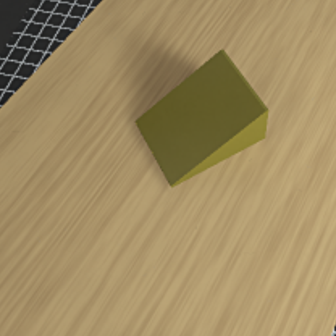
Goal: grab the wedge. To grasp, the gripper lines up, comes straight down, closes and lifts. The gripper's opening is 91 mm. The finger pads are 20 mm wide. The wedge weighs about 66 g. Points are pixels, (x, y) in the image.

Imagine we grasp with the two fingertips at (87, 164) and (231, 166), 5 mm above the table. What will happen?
A finger hits the wedge on the way in.
